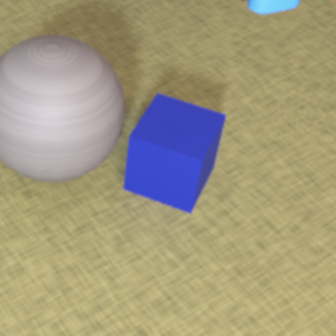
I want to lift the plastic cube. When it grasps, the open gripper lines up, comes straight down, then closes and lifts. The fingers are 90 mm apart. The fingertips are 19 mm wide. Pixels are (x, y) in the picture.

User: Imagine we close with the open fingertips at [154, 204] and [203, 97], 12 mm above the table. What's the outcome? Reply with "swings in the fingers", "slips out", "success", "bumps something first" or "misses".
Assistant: success
